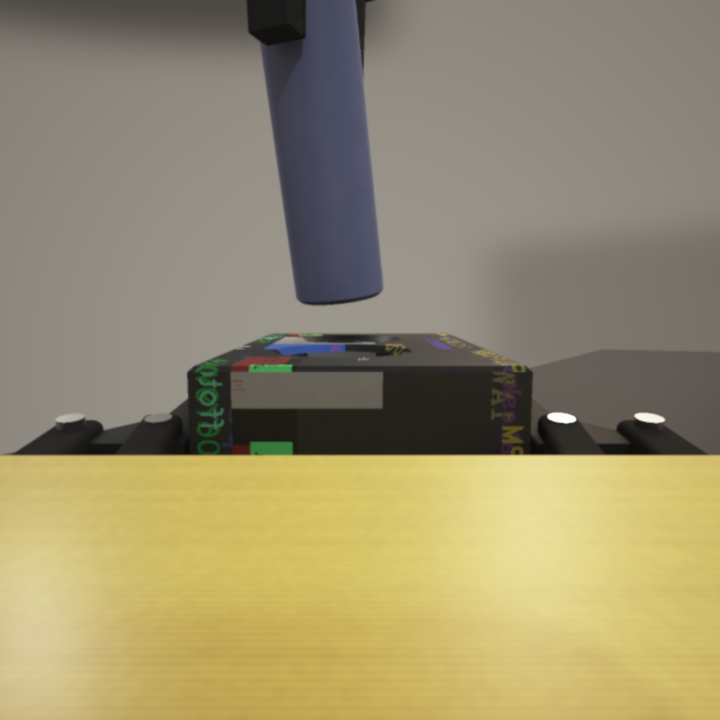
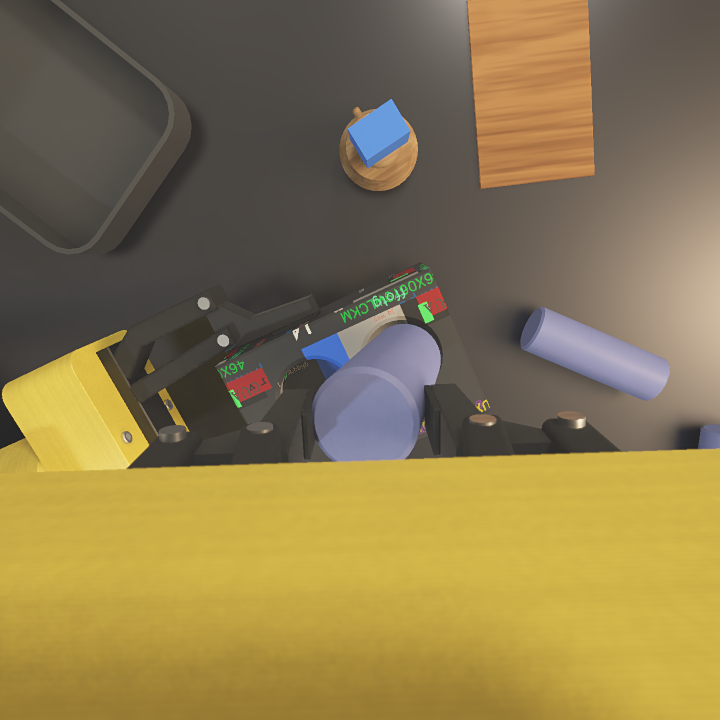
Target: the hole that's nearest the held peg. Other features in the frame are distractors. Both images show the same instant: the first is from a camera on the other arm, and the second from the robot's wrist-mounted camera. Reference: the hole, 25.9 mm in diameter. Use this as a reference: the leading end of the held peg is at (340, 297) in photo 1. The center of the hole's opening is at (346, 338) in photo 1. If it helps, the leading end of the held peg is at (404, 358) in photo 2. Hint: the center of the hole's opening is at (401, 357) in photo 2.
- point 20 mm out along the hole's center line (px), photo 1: (346, 263)
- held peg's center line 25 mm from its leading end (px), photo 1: (329, 201)
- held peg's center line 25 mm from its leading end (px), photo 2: (394, 375)
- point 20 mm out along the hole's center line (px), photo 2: (405, 371)
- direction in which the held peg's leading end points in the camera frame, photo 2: [0.20, -0.19, 0.96]
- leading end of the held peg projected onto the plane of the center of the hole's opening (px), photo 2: (402, 351)
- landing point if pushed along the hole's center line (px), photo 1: (340, 338)
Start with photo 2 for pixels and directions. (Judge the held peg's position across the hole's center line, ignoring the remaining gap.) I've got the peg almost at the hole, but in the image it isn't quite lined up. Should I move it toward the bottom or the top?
bottom
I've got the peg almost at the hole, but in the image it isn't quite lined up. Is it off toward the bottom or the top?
top
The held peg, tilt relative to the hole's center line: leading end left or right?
right
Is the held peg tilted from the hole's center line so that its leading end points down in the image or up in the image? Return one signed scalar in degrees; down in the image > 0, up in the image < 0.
2
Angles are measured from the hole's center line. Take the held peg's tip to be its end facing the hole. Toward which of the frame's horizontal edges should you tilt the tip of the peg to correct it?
Toward the top edge
